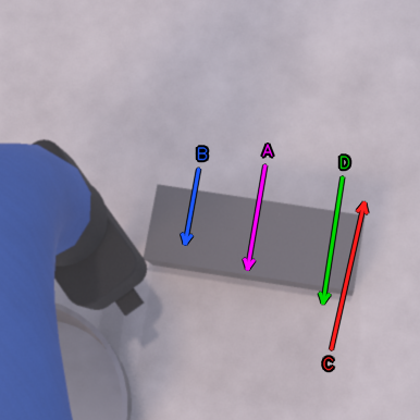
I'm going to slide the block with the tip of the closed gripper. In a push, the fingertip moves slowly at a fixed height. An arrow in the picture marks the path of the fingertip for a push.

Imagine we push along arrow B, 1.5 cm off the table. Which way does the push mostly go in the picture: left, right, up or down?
down

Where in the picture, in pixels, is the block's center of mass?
[256, 241]

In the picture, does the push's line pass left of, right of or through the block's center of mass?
Left of it

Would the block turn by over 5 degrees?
Yes.
